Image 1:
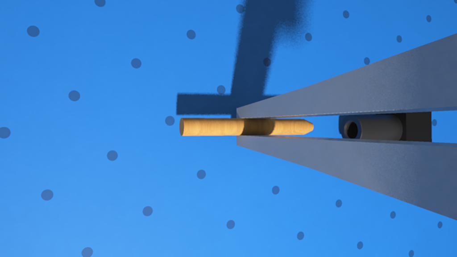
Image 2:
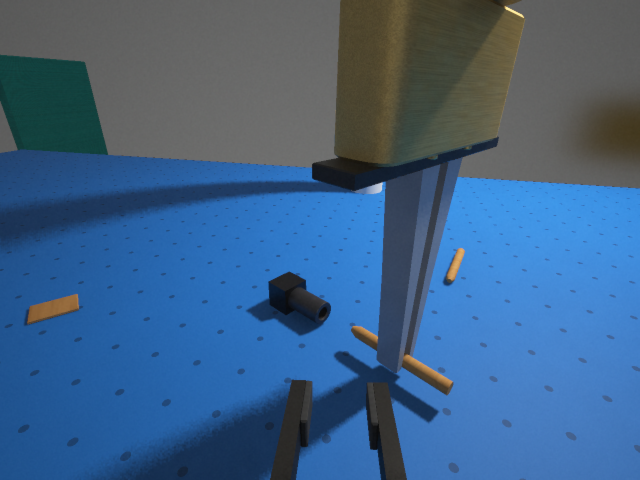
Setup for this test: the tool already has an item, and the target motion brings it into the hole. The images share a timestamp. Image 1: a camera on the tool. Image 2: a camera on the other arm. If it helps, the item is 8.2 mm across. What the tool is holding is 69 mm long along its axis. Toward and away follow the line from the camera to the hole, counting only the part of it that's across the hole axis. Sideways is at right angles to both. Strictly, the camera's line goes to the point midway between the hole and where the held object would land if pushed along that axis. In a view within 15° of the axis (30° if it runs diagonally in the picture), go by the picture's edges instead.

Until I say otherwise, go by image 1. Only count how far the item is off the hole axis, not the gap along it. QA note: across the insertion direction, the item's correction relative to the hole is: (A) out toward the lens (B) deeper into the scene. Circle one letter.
B

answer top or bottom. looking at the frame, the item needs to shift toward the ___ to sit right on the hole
bottom

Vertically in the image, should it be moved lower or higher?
Lower

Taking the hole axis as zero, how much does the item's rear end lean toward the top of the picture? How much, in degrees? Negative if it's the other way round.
1

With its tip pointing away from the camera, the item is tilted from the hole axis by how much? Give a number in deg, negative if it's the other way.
-1

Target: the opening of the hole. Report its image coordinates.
(350, 130)

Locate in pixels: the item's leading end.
(311, 126)

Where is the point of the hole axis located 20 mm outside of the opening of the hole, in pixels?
(321, 131)

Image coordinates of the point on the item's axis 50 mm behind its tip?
(220, 126)

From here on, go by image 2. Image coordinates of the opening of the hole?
(323, 313)

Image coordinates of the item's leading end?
(352, 328)

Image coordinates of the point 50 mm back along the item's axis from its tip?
(419, 369)

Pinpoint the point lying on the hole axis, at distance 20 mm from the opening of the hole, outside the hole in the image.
(344, 325)

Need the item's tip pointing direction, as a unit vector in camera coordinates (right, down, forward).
[-0.72, -0.31, 0.62]

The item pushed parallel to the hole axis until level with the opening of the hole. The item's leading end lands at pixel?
(321, 310)

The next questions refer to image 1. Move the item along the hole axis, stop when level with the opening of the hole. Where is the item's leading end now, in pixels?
(355, 125)
